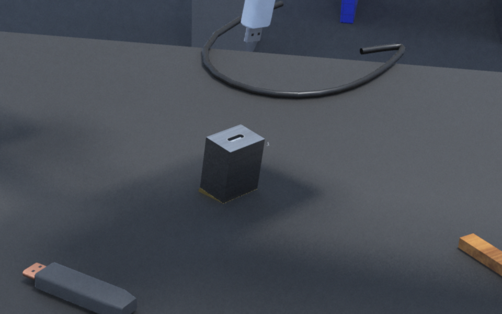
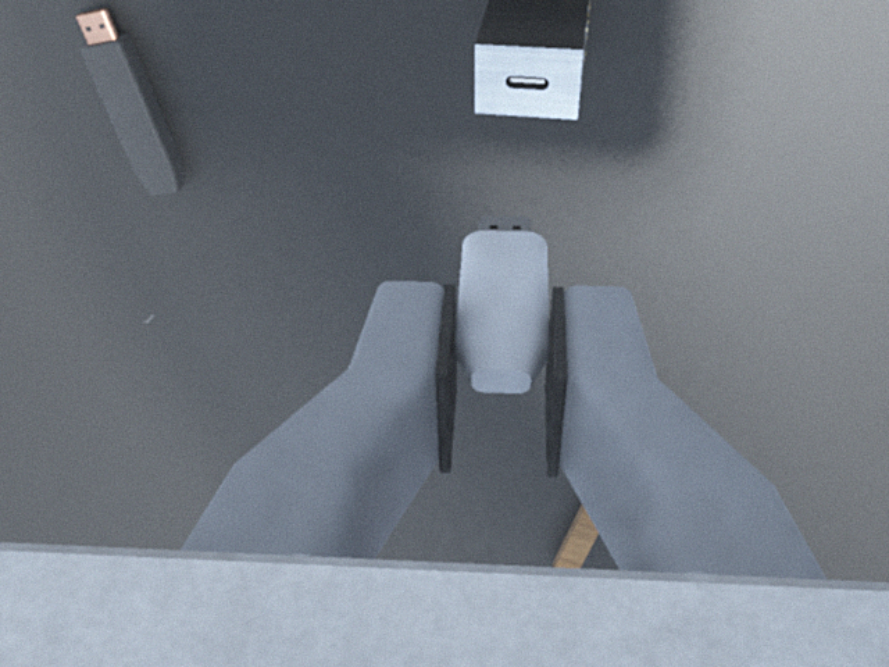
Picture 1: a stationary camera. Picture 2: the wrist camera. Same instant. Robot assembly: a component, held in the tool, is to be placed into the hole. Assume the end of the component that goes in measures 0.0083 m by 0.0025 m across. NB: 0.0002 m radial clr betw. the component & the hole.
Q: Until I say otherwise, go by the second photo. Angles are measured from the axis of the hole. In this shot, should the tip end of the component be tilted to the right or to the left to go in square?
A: It should be tilted to the right.
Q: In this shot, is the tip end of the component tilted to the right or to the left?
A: It's tilted to the left.
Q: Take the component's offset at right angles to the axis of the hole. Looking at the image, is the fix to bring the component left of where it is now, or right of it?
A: The fix is to bring it left.
